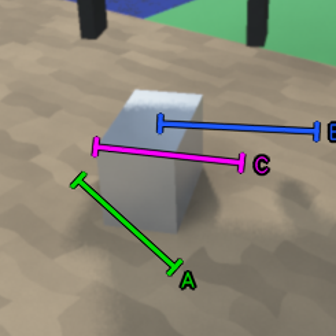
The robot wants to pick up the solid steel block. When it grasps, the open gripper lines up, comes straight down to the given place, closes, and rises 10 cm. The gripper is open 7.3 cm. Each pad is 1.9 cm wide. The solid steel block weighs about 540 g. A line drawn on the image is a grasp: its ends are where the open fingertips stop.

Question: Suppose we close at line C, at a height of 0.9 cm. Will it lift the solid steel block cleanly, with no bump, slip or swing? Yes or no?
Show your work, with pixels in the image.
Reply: Open fingertips: [95, 146] and [241, 162]
Way in: clear.
The fingers overlap it by 3.0 cm from their tips.
Width at the pads: 3.2 cm
Once gripped, the pads press on it head-on.
Weight: about 540 g
Center of mass: [154, 157], 2.3 cm horizontally from the middle of where it's gripped
The pads can hold that.
Answer: Yes
